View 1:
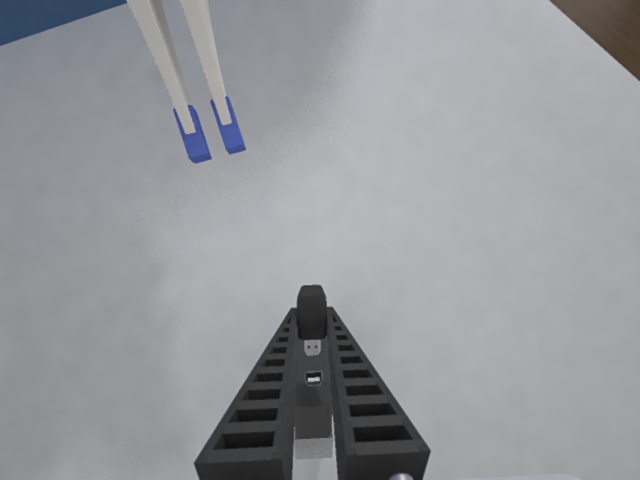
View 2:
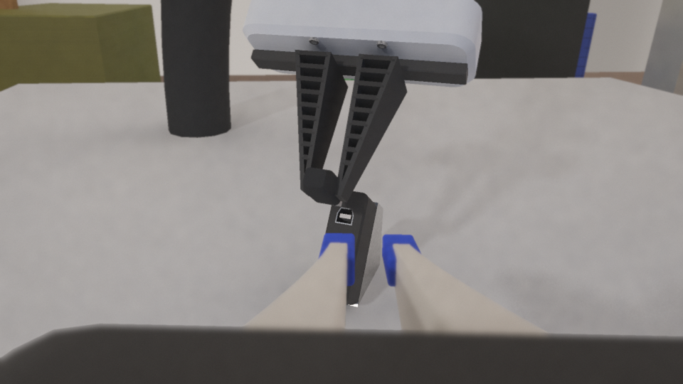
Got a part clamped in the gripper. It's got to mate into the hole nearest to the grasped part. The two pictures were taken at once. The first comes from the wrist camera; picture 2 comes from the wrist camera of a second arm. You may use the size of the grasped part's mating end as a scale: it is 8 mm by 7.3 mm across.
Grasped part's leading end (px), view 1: (312, 349)
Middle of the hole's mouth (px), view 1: (313, 378)
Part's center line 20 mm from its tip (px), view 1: (312, 318)
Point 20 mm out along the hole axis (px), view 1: (313, 350)
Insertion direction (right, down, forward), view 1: [0.00, 0.94, 0.34]
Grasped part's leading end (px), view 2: (335, 198)
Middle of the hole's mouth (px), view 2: (344, 215)
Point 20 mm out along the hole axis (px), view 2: (335, 208)
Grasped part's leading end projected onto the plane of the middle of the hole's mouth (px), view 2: (347, 208)
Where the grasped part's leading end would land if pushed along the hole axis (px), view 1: (313, 385)

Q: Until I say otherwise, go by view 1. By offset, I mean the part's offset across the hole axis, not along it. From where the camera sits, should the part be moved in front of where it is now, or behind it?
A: behind

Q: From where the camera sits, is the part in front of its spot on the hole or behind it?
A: in front

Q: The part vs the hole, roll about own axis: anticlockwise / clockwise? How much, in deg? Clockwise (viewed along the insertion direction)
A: 0 degrees

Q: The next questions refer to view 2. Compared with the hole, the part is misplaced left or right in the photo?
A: Right

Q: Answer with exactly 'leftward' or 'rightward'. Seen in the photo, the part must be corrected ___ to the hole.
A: leftward
